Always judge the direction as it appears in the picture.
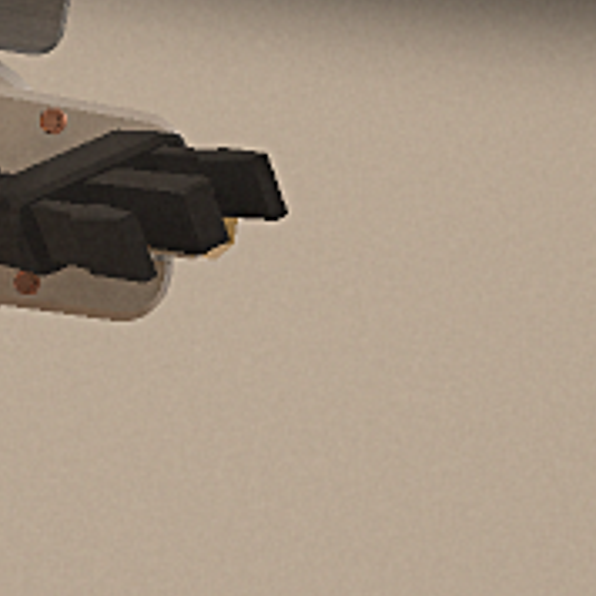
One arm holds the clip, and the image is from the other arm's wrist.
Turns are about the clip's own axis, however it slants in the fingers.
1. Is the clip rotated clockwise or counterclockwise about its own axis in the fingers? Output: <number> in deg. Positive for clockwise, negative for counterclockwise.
-32
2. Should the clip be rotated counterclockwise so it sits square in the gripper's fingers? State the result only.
No
